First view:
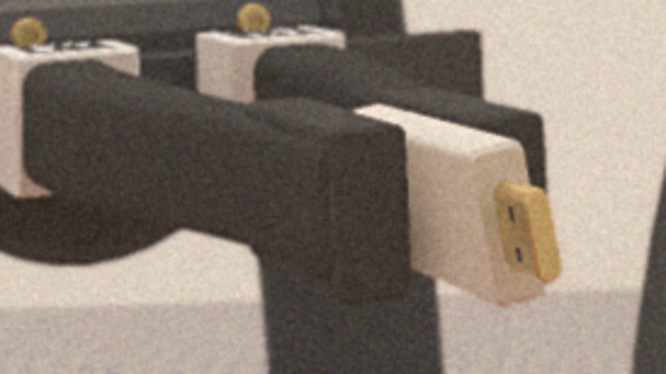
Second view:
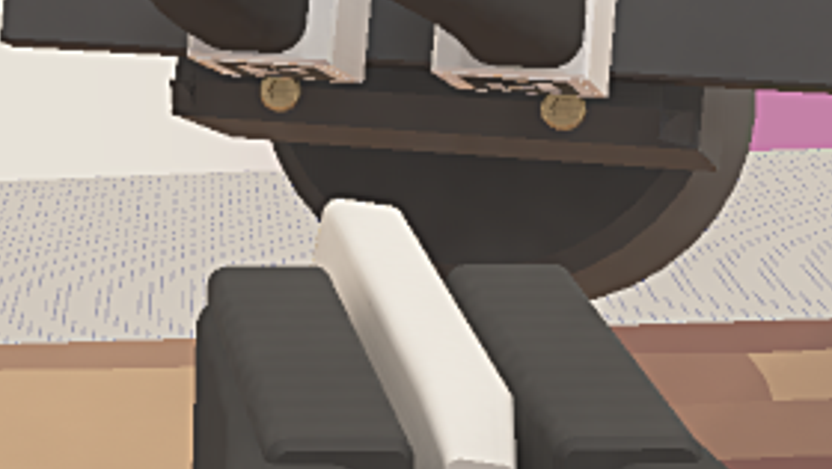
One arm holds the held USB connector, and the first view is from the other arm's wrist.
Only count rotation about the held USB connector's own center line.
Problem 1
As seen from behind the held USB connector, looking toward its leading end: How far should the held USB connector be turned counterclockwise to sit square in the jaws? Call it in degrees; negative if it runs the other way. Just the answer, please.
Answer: 9.0
